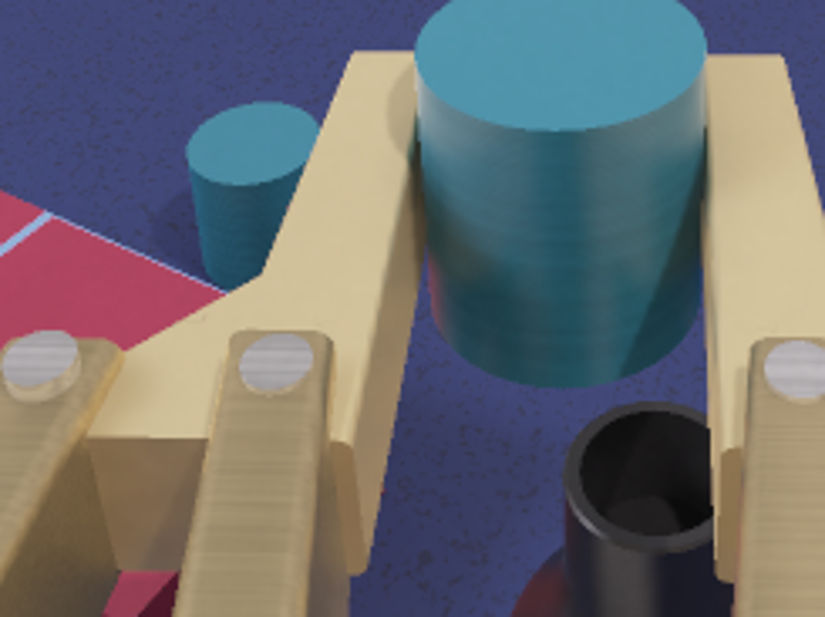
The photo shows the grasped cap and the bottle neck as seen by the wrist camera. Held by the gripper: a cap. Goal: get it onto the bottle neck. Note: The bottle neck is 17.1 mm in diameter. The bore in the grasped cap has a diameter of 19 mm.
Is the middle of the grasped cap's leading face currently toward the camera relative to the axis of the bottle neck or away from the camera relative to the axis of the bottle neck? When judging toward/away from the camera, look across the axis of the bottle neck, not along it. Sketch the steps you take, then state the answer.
Lower end at (566, 290), bottle neck at (655, 470)
Gap along the axis ≈ 22.3 mm
Pushed straight on, it lands at (570, 477)
Its miss has a component of 6.7 px toward the camera
Scale that way ≈ 9.02 px/mm
Offset = 6.7 / 9.02 = 0.7 mm
Answer: toward

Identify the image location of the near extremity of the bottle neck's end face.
(658, 551)

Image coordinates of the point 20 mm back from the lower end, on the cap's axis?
(561, 92)

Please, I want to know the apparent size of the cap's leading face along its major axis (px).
269 px

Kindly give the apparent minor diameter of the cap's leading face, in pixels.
185 px

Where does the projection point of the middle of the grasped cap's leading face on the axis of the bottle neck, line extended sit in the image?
(657, 284)

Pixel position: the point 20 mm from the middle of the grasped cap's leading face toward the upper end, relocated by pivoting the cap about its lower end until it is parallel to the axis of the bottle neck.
(561, 97)
